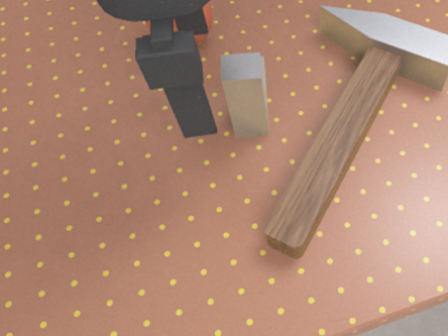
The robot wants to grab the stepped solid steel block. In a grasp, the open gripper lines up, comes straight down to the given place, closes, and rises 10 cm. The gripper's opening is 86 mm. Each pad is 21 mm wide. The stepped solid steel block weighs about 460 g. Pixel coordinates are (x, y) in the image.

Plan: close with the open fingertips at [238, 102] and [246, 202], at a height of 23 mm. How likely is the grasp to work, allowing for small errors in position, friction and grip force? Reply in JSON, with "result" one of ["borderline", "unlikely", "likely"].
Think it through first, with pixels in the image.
Way in: a finger hits the stepped solid steel block at [244, 59].
Answer: {"result": "unlikely"}
